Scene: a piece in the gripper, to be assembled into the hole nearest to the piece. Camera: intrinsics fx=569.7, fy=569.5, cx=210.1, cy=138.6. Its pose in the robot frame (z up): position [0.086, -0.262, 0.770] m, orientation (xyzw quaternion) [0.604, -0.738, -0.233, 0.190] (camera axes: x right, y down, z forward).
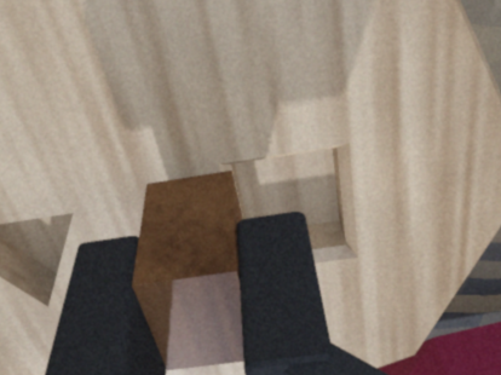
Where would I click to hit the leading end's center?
(201, 220)
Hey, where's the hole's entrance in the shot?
(292, 213)
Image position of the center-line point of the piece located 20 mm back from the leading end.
(199, 313)
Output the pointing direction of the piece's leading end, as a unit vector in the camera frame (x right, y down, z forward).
[0.00, -0.57, 0.82]
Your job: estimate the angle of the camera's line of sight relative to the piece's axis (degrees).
43°
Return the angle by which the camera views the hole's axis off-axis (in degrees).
43°
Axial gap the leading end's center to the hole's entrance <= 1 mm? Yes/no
No
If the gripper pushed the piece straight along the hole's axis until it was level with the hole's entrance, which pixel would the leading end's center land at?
(201, 202)
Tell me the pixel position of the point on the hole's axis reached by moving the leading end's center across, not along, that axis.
(295, 231)
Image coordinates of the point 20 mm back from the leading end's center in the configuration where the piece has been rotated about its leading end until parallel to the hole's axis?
(199, 314)
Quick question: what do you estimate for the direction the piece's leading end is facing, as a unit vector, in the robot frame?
[0.00, 0.00, -1.00]
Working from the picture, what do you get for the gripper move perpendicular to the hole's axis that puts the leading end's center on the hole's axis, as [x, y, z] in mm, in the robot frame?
[-6.0, -16.0, 0.0]
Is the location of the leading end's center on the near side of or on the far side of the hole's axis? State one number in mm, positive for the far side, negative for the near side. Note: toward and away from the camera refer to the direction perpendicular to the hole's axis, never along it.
-4.3
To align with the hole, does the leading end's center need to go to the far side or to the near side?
Far side
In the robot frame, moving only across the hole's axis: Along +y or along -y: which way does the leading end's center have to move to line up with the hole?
-y
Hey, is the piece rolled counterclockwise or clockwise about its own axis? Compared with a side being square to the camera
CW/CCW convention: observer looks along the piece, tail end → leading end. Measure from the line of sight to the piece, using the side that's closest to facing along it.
Counterclockwise
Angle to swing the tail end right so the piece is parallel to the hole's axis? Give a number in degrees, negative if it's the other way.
0
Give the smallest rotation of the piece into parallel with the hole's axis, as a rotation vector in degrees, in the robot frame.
[0, 0, 0]
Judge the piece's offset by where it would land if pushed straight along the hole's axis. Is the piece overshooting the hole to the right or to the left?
left
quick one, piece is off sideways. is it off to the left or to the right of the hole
to the left
